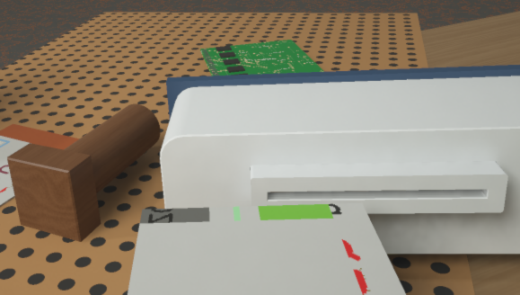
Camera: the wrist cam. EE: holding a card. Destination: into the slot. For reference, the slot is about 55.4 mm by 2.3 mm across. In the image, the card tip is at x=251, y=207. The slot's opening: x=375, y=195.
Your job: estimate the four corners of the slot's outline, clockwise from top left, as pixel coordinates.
x=268, y=192, x=487, y=189, x=486, y=197, x=268, y=200
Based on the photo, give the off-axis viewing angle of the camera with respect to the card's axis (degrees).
33
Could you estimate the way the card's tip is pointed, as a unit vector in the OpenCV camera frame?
[0.03, -0.35, 0.94]
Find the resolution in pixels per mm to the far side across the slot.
3.3
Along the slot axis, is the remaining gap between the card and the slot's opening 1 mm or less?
no
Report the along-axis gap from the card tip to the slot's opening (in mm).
11.2
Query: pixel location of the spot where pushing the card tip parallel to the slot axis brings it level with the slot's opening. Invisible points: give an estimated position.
x=250, y=183
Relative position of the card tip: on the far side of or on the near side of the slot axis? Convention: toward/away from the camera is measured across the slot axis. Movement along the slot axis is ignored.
near side
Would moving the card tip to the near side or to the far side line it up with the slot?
far side
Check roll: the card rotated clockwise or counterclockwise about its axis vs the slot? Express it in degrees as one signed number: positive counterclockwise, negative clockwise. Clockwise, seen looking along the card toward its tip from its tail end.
-1
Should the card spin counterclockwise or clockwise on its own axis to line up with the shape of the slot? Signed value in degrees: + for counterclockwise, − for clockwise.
1
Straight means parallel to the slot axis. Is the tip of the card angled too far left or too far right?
Too far left
